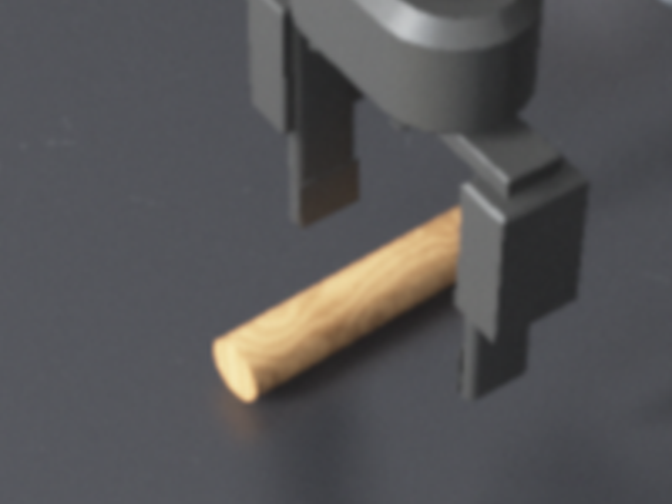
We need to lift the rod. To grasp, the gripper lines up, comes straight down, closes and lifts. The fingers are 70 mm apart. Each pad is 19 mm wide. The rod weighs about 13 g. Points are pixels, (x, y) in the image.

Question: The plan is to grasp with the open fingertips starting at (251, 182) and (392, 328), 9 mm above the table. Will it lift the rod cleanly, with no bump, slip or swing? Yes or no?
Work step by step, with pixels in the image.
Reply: Way in: clear.
The fingers overlap it by 9 mm from their tips.
Width at the pads: 17 mm
Once gripped, the pads press on it head-on.
Weight: about 13 g
Center of mass: (362, 297), 0 mm horizontally from the middle of where it's gripped
The pads can hold that.
Answer: Yes
